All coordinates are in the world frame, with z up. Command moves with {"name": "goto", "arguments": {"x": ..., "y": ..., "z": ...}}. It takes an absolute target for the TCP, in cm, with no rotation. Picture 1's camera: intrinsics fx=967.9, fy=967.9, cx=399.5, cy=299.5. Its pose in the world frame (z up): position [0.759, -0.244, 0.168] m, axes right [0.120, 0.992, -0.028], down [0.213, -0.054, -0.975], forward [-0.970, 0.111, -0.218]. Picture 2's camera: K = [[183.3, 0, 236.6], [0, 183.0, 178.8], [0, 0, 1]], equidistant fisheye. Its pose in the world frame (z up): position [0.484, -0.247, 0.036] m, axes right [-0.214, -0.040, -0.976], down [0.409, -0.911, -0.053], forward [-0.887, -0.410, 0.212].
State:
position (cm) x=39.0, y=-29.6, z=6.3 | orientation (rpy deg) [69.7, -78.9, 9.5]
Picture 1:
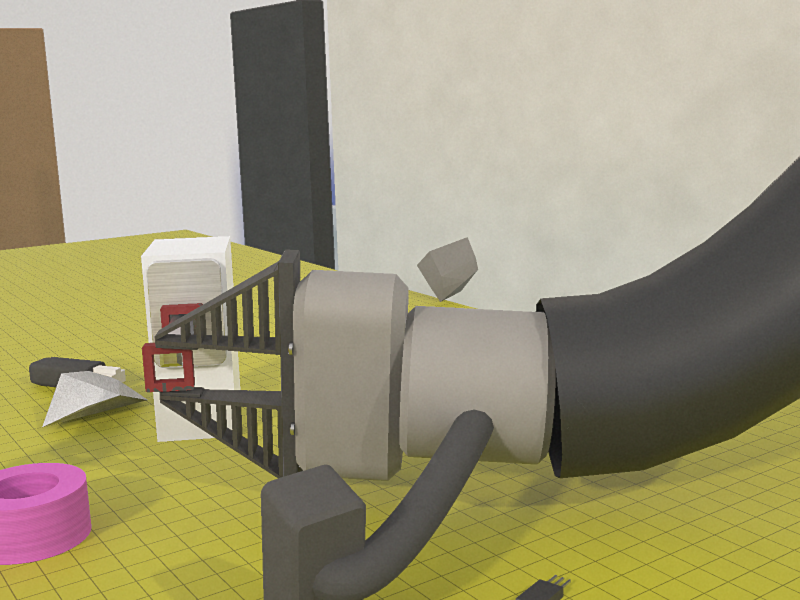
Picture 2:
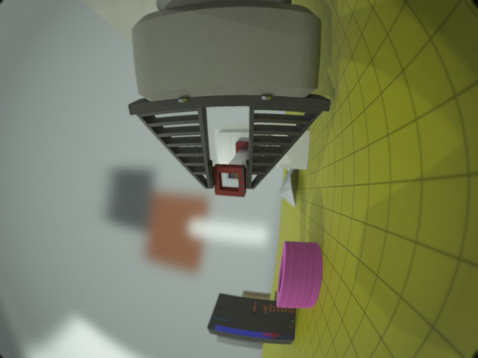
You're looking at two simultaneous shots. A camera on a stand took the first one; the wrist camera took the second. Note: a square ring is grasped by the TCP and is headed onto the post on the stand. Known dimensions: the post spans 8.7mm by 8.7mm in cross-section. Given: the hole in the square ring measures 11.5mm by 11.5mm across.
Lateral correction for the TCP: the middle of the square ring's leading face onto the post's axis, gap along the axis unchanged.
{"name": "goto", "arguments": {"x": 39.0, "y": -29.7, "z": 6.4}}
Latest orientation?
[69.7, -78.9, 9.5]
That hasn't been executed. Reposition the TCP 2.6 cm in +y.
{"name": "goto", "arguments": {"x": 39.0, "y": -27.0, "z": 6.3}}
